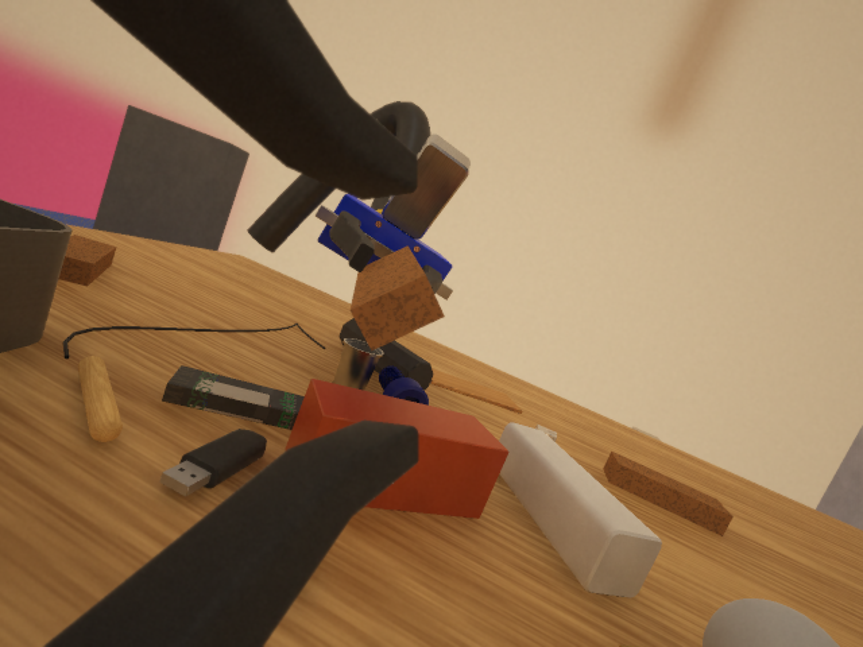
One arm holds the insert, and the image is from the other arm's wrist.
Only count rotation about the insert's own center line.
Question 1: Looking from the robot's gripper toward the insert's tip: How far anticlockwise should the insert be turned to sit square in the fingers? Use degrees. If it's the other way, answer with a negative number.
-32

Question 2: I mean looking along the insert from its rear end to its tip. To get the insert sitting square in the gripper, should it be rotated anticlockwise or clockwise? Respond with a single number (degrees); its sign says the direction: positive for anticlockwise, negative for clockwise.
-32

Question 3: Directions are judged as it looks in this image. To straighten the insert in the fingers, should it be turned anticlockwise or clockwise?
anticlockwise
